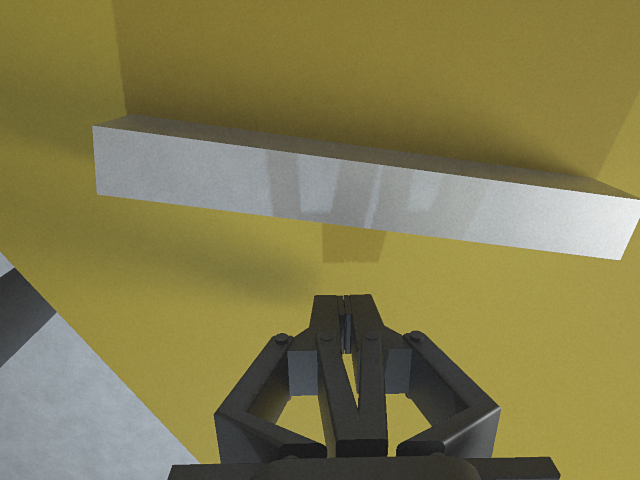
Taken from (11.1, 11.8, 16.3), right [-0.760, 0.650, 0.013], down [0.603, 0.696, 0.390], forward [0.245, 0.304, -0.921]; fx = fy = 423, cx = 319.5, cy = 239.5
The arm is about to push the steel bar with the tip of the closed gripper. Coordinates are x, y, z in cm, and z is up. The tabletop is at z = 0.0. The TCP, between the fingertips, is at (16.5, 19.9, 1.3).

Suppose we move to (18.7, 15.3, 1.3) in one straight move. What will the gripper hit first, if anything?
Nothing

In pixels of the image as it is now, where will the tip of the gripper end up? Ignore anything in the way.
(226, 270)

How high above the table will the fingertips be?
1.3 cm

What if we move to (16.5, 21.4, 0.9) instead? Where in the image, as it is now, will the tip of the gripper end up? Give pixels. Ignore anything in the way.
(364, 331)

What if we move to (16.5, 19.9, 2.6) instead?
(344, 332)

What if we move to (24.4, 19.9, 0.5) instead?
(214, 396)

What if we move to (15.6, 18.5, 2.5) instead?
(340, 292)

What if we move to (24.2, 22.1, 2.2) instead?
(244, 450)
